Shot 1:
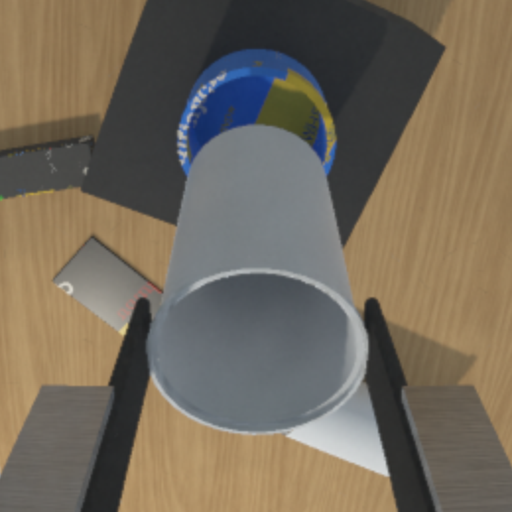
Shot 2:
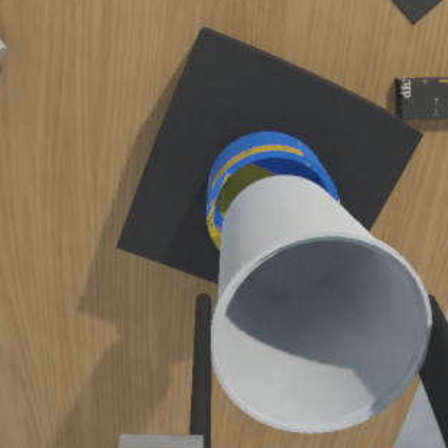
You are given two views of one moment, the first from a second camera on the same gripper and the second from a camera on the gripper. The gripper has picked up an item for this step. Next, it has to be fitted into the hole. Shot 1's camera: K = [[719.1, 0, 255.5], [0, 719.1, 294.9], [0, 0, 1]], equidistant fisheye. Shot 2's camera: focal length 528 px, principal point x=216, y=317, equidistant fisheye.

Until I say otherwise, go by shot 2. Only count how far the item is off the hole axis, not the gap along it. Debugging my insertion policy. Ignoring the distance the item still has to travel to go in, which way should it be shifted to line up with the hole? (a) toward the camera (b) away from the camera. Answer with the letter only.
b
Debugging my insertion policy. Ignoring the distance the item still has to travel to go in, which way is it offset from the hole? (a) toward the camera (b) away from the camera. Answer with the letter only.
a
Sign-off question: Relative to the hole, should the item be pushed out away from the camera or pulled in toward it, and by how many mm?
Out away from the camera, 4.5 mm
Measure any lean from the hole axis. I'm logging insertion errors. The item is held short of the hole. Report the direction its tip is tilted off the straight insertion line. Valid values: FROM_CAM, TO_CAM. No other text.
FROM_CAM
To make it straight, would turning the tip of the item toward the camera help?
Yes
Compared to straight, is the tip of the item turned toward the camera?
No
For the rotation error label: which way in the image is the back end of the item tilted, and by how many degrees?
Right, 2°
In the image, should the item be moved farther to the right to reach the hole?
No
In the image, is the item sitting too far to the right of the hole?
Yes
